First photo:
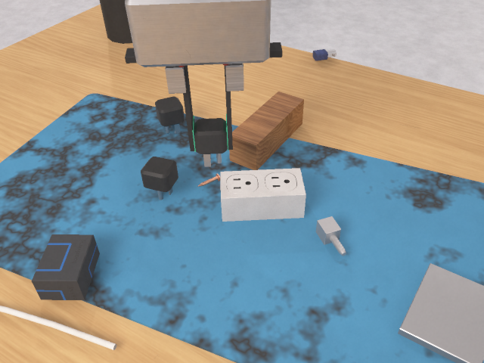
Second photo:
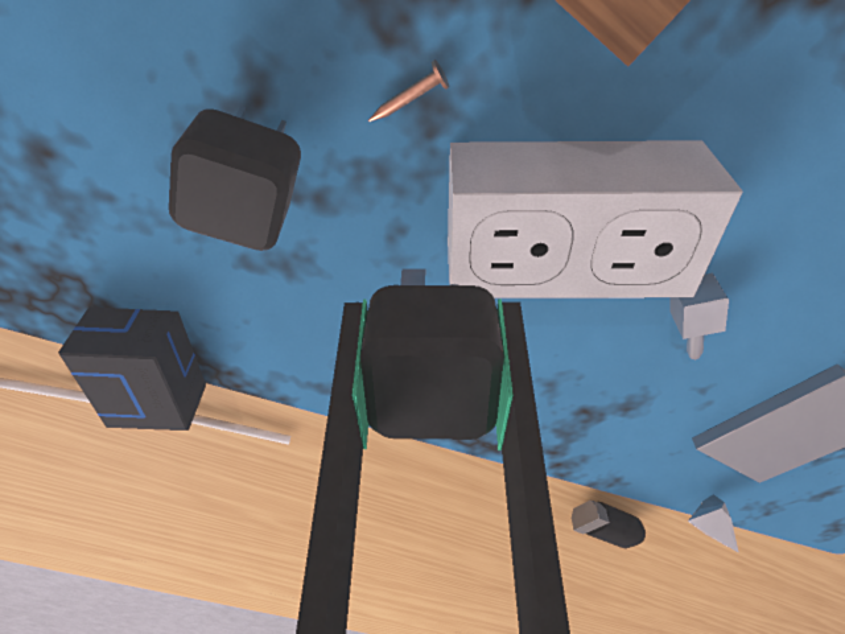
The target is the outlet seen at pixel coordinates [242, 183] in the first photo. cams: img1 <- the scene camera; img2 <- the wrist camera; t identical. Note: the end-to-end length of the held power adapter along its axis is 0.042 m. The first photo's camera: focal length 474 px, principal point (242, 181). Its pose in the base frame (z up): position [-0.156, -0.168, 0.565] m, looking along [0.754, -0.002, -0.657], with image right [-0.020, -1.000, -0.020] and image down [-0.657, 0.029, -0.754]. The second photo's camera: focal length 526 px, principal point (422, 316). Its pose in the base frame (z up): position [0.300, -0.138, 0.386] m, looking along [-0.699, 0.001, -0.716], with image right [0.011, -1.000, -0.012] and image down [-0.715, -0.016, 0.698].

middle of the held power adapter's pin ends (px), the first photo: (213, 162)
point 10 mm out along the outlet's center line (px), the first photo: (242, 175)
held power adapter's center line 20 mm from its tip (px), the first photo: (211, 145)
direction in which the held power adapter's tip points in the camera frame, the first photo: [0.03, 0.83, 0.56]
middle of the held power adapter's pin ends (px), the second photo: (432, 289)
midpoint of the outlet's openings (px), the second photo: (520, 250)
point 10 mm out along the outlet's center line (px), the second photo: (524, 270)
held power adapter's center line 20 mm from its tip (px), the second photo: (432, 336)
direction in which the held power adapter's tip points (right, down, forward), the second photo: [0.02, -0.61, 0.79]
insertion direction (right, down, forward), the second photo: [0.01, -0.70, 0.72]
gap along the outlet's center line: 24.1 mm
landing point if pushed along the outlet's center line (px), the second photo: (432, 238)
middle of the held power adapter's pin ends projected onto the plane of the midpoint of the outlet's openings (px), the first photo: (214, 181)
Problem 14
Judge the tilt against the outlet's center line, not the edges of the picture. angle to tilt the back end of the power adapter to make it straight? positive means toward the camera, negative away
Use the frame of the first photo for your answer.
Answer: +6.8°
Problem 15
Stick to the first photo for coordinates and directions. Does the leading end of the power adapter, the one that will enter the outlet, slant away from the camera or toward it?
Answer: toward
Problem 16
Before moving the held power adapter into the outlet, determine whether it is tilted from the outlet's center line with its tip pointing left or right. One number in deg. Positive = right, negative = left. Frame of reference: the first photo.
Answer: 0.3
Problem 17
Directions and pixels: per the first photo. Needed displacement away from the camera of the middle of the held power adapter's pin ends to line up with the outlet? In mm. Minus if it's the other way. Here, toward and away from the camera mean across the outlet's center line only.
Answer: -5.0
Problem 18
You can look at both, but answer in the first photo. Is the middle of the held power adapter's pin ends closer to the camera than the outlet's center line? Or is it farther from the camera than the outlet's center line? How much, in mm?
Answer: 5.0 mm farther
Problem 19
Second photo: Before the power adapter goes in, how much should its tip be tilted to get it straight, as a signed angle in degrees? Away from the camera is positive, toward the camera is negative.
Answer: -6.8°
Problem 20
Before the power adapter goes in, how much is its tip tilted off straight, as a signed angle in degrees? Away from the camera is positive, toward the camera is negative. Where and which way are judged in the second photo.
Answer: +6.8°
